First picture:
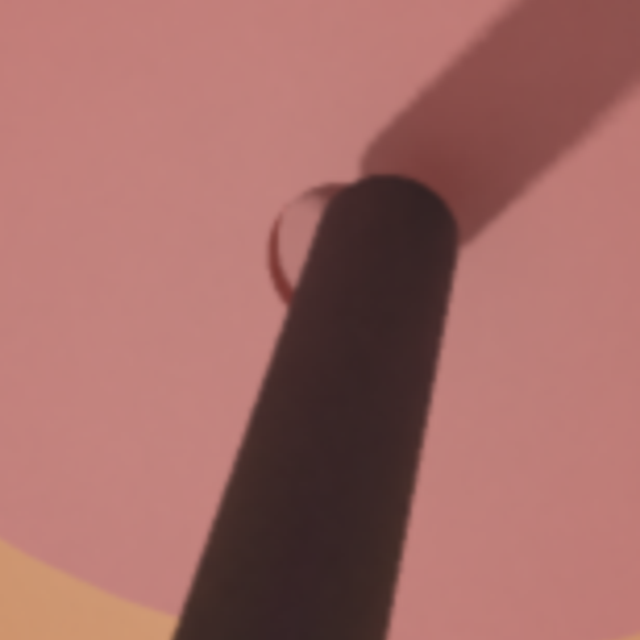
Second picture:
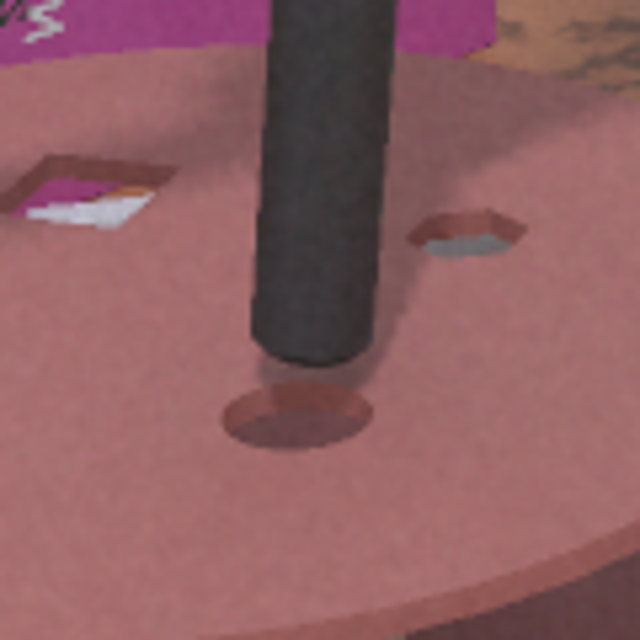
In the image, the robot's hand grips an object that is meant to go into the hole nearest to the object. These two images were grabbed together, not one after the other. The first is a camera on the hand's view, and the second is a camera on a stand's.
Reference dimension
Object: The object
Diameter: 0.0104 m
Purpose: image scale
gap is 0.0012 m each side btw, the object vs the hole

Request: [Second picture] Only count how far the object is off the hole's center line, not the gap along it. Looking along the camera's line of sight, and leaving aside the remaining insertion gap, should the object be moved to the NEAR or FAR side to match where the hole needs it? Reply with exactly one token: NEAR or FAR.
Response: NEAR
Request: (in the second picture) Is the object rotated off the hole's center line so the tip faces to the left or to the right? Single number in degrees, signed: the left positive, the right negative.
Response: 7
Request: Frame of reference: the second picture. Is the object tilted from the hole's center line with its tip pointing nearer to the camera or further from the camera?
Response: Nearer
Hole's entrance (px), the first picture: (349, 262)
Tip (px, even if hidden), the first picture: (389, 234)
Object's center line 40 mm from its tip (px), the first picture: (313, 519)
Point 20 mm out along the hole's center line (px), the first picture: (268, 382)
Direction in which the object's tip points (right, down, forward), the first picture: [0.00, -0.24, 0.97]
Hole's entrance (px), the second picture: (296, 415)
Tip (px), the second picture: (310, 350)
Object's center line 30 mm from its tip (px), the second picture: (333, 16)
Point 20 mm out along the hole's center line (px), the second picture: (280, 201)
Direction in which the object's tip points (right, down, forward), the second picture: [0.01, 0.93, 0.37]
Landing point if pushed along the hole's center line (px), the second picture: (312, 385)
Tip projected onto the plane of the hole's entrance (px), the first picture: (401, 217)
